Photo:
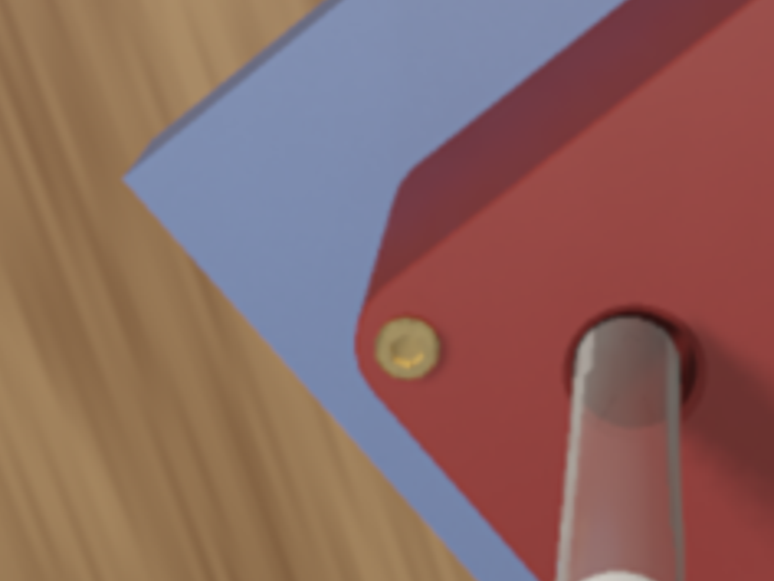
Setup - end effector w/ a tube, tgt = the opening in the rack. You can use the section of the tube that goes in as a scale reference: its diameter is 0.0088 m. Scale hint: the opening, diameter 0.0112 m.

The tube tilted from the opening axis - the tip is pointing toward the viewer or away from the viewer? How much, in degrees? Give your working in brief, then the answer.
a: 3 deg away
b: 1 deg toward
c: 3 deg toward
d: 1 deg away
Tip at [627, 361]
30 mm back along its center line: [622, 518]
If it were straight, that would be at [636, 500]
The difference has a component of 17.2 px away from the viewer
At about 12.74 px/mm, that's 17.2 / 12.74 = 1.4 mm
Its back end leans asin(1.4 / 30) = 3° that way, so its tip points toward the viewer
Answer: c
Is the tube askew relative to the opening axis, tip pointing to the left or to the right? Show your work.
Tip at [627, 361]
30 mm back along its center line: [622, 518]
If it were straight, that would be at [636, 500]
The difference has a component of 15.3 px to the left
At about 13.7 px/mm, that's 15.3 / 13.7 = 1.1 mm
Its back end leans asin(1.1 / 30) = 2° that way, so its tip points to the right
Answer: Right
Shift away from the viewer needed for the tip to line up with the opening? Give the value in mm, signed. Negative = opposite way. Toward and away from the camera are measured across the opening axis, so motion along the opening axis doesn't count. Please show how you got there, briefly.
Tip at [627, 361], opening at [634, 373]
Gap along the axis ≈ 8.2 mm
Pushed straight in, it lands at [625, 331]
Its miss has a component of 42.4 px toward the viewer
Scale that way ≈ 10.6 px/mm
Offset = 42.4 / 10.6 = 4.0 mm
Answer: 4.0
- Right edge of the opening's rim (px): [697, 368]
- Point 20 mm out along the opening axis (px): [641, 457]
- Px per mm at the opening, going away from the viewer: 10.5
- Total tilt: 3 deg
